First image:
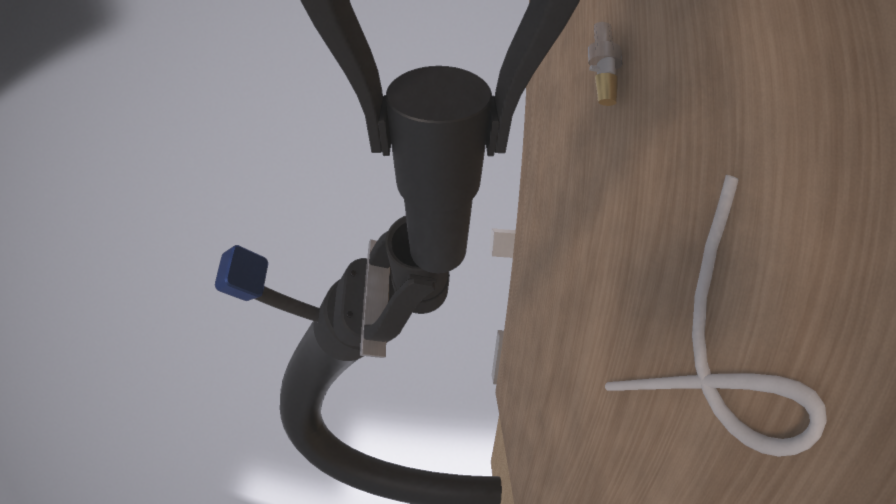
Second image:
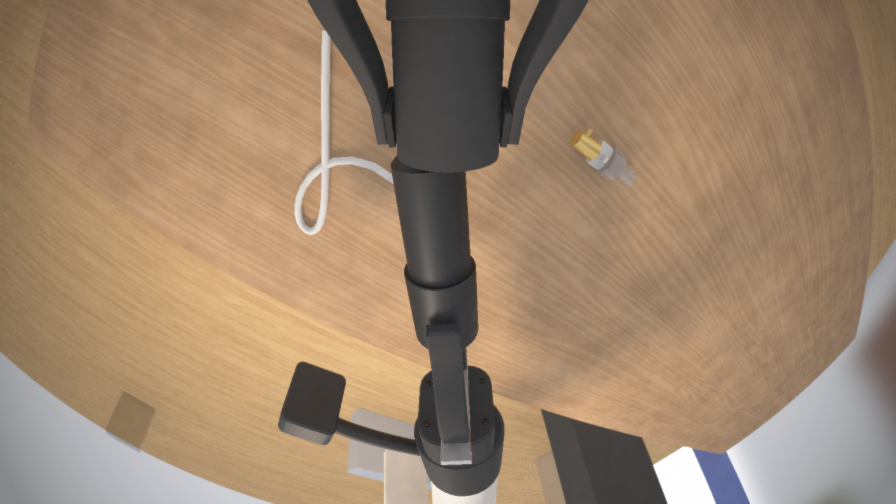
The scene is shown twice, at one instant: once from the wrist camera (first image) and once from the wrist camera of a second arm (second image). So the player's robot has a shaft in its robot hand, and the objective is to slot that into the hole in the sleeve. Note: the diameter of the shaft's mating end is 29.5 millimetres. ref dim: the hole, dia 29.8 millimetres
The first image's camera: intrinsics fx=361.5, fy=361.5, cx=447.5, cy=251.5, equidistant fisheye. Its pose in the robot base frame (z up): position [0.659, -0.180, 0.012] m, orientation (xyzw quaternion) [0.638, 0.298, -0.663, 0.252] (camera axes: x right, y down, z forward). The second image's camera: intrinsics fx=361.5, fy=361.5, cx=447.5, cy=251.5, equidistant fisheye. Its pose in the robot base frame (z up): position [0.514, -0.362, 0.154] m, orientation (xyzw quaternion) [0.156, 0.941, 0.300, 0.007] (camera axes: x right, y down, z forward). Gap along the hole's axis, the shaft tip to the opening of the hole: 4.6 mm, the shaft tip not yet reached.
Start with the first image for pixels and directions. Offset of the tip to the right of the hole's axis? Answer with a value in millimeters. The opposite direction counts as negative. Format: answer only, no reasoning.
10.8
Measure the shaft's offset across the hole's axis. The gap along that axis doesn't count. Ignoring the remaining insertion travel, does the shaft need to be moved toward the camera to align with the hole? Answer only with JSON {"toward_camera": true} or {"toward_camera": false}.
{"toward_camera": false}
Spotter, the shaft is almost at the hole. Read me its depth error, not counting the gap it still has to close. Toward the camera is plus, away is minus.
+8.6 mm
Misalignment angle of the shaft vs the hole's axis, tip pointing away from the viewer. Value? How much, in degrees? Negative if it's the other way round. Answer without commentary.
-5
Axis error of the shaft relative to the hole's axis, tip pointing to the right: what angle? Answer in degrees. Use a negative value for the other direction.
1
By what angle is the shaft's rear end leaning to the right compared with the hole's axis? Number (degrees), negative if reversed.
-1
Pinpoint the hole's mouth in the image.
(418, 240)
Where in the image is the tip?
(438, 250)
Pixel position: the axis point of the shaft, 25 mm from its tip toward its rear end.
(438, 222)
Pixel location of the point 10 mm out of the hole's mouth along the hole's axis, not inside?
(417, 231)
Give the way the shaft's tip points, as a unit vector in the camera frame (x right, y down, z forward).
[-0.02, 0.52, 0.85]
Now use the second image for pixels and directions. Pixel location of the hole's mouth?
(448, 153)
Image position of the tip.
(426, 154)
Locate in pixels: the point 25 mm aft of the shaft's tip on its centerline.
(433, 210)
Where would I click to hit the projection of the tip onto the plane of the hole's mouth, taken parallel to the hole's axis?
(426, 143)
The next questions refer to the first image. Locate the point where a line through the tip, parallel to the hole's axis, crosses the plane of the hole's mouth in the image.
(438, 254)
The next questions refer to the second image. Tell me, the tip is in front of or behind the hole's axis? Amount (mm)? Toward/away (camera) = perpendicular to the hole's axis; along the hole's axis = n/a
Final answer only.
behind, 11.3 mm
